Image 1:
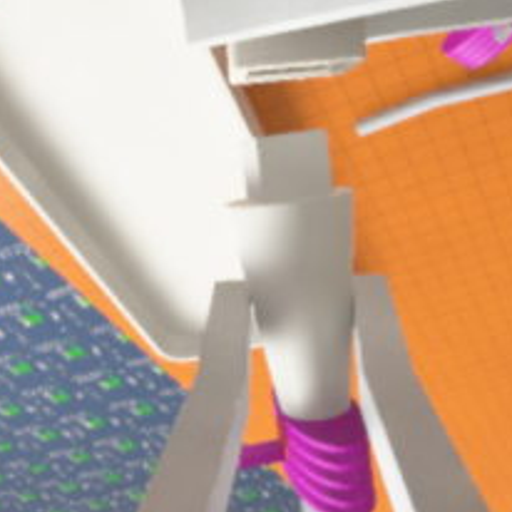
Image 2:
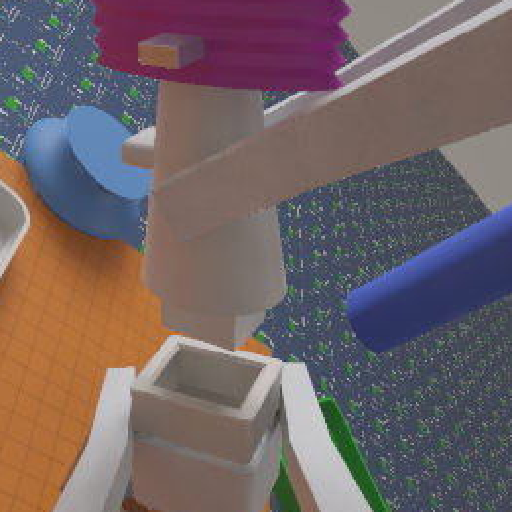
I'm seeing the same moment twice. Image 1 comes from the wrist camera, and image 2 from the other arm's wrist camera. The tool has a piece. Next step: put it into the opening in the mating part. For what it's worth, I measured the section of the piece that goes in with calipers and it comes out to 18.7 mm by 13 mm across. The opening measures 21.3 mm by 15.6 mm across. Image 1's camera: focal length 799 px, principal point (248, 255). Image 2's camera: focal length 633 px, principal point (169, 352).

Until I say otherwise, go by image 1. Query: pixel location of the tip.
(279, 134)
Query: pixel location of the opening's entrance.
(292, 72)
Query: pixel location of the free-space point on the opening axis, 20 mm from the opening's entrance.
(301, 179)
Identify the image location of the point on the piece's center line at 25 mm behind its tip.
(296, 263)
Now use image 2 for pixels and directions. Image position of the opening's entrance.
(207, 373)
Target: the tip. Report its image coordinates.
(213, 325)
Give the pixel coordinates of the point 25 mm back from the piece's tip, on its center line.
(211, 223)
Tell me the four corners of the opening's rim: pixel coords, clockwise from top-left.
(179, 344), (262, 365), (239, 406), (150, 381)
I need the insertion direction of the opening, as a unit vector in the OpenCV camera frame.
[0.03, 0.81, 0.59]
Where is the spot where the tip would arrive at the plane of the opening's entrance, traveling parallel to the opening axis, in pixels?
(212, 365)
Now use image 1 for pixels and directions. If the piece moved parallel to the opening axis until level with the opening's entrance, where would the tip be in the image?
(274, 74)
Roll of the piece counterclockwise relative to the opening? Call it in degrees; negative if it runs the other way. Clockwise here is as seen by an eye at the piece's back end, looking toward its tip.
-9
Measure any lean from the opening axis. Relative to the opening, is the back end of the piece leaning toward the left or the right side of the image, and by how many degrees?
Toward the right side, 3 degrees
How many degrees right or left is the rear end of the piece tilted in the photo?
3° right.
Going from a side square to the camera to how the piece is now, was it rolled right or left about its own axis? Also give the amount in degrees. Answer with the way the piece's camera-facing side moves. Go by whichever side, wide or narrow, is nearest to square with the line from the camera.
12° right
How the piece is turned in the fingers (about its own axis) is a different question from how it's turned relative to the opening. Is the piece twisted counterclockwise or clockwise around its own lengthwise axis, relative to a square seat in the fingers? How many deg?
13° clockwise
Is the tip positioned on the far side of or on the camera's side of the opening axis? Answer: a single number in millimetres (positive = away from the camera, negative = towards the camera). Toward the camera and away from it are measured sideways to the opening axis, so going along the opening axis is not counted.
-0.2
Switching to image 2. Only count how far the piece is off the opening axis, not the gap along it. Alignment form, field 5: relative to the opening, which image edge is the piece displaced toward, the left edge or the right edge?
Right edge
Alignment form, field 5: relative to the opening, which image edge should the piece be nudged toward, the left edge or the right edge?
Left edge
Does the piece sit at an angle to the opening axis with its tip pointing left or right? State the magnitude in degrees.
1° right
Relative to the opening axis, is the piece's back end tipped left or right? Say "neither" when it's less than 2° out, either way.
neither
